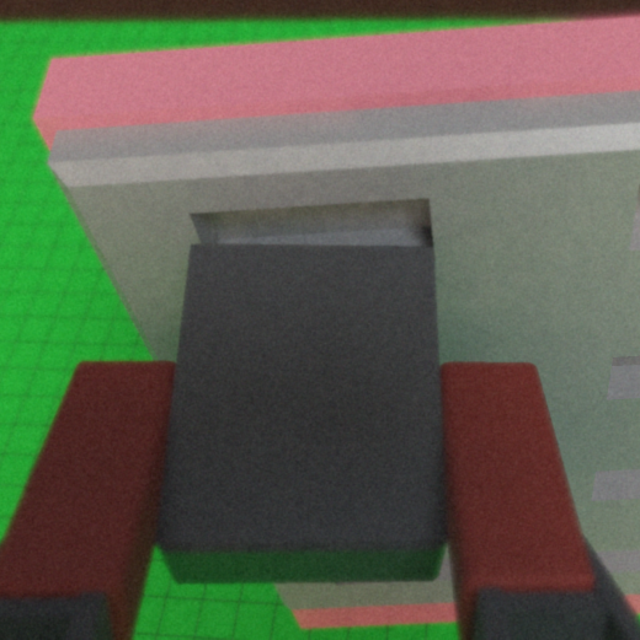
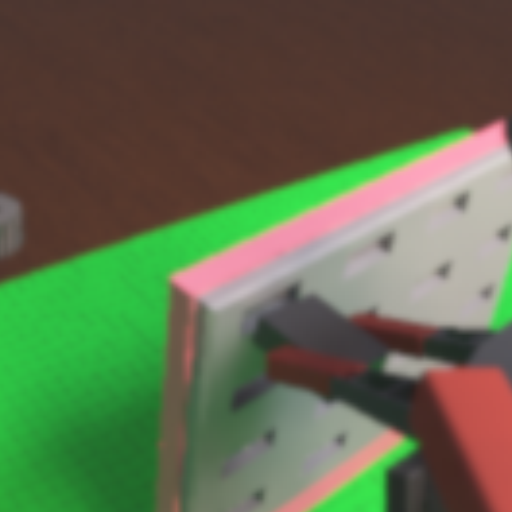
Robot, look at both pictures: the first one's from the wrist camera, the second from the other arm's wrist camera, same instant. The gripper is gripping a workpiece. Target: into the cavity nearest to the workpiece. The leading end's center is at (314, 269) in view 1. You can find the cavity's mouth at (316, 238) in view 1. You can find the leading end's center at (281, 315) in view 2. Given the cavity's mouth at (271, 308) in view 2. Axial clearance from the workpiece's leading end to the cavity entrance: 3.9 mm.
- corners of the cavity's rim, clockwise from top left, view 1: (189, 213), (429, 197), (435, 262), (213, 276)
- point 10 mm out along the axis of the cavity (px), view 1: (311, 321)
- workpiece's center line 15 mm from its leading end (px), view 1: (310, 410)
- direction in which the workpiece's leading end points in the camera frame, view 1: [-0.03, -0.84, 0.54]
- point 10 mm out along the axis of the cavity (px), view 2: (298, 327)
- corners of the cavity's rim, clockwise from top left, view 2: (242, 310), (302, 278), (297, 306), (239, 338)
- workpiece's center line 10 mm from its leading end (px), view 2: (308, 336)
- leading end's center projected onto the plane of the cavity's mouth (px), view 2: (271, 308)
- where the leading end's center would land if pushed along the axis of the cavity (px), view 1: (316, 238)
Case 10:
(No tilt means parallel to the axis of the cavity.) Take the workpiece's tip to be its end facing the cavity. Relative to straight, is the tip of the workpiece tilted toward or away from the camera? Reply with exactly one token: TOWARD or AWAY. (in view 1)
TOWARD
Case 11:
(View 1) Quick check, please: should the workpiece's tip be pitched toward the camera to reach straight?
No
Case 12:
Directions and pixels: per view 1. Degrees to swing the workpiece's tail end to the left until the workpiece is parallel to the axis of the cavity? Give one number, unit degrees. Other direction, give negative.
1.2
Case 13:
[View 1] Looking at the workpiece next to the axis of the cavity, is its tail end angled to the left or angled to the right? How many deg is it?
1.2 deg right
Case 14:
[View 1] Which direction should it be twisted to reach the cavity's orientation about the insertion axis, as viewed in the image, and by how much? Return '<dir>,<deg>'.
counterclockwise,7.9
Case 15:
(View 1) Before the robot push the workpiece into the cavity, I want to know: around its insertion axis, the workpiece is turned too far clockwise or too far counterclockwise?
Too far clockwise
